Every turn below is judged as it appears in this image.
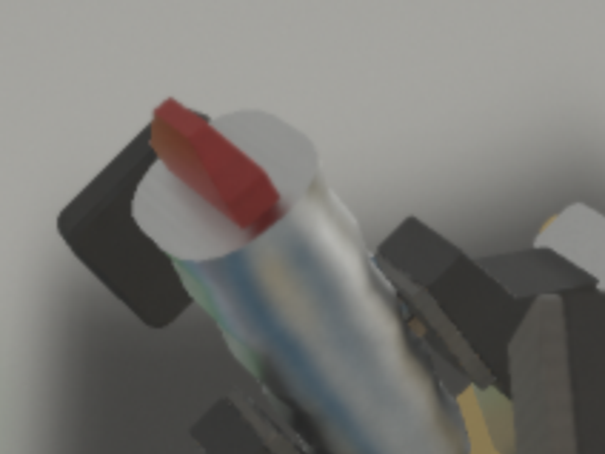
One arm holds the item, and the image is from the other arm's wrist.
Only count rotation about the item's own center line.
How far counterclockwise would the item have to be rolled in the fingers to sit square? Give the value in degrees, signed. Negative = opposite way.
-2

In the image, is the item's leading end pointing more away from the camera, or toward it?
toward
